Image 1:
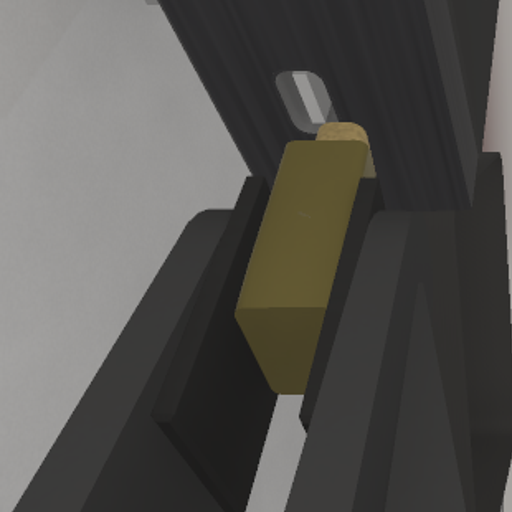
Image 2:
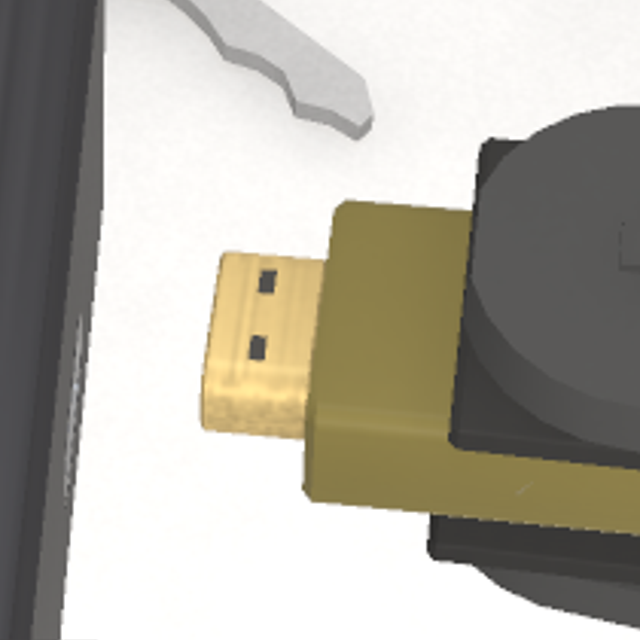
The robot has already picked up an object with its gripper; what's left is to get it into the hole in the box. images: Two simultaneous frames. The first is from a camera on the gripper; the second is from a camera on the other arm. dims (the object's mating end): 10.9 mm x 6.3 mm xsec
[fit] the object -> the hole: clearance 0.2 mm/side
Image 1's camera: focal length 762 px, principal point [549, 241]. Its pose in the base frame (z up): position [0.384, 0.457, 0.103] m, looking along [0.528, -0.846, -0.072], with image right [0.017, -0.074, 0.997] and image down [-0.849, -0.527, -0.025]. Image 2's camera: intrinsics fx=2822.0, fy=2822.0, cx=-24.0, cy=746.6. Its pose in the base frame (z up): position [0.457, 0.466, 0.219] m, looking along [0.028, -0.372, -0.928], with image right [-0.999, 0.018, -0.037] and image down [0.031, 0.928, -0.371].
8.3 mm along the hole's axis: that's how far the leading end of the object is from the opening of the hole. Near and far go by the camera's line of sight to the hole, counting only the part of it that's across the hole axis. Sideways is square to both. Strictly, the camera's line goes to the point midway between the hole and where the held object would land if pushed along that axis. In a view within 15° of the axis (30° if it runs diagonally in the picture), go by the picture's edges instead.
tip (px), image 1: [347, 153]
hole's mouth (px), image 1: [307, 103]
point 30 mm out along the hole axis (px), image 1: [249, 278]
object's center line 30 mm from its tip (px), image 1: [304, 340]
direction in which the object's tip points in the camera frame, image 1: [-0.02, -0.74, 0.67]
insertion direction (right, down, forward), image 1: [0.03, -0.78, 0.63]
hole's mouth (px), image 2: [72, 410]
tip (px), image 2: [211, 340]
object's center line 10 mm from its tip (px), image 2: [376, 355]
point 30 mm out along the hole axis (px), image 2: [554, 444]
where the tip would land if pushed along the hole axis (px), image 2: [74, 330]
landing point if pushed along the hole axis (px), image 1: [359, 111]
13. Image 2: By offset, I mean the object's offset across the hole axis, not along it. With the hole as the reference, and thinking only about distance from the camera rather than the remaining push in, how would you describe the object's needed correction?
Further from the camera
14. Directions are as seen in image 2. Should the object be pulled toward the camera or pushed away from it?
pushed
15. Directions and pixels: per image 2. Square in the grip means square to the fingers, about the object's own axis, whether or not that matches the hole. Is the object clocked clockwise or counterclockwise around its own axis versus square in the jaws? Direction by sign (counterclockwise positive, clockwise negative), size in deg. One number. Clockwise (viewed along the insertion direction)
0
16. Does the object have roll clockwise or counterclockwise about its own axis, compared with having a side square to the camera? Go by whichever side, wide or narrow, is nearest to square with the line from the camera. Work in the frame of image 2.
clockwise
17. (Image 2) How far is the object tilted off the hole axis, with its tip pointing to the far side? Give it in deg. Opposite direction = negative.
4
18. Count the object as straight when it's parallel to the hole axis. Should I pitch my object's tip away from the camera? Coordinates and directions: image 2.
No.
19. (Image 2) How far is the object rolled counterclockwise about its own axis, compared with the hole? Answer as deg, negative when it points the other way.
-4
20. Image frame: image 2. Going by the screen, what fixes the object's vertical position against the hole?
Bring it lower
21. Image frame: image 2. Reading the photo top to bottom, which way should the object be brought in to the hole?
Toward the bottom
